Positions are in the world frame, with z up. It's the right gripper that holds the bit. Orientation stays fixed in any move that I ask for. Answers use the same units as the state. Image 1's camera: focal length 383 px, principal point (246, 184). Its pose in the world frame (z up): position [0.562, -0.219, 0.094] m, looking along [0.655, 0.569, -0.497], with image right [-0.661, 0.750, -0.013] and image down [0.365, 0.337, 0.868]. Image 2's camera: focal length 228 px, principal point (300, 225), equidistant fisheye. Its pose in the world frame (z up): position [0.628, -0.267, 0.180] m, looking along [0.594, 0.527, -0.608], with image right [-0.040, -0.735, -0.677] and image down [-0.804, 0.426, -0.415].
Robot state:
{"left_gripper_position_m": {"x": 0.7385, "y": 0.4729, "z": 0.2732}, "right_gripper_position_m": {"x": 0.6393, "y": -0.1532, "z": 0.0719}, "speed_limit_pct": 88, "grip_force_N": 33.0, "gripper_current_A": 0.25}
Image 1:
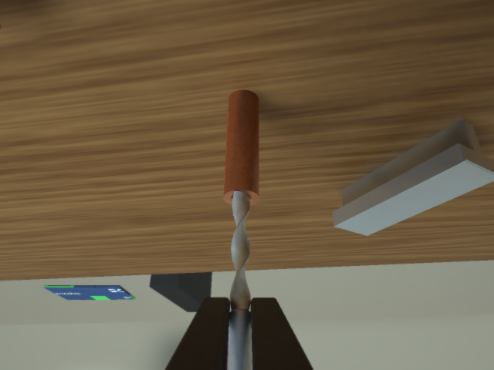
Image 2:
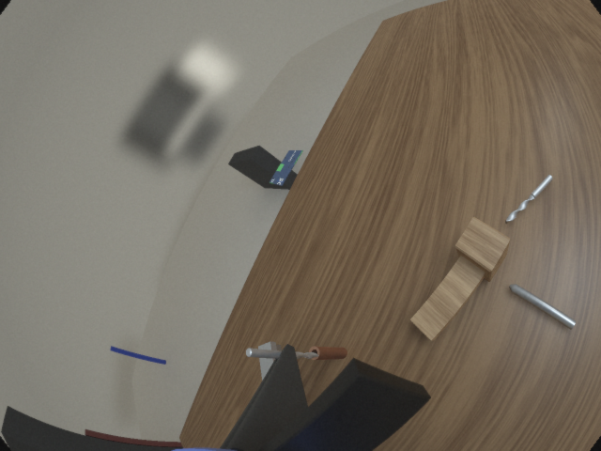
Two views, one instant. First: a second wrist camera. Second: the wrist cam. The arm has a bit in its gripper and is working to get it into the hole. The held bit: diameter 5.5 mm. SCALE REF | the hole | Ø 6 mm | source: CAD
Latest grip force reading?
33.0 N
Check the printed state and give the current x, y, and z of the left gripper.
{"x": 0.7385, "y": 0.4729, "z": 0.2732}
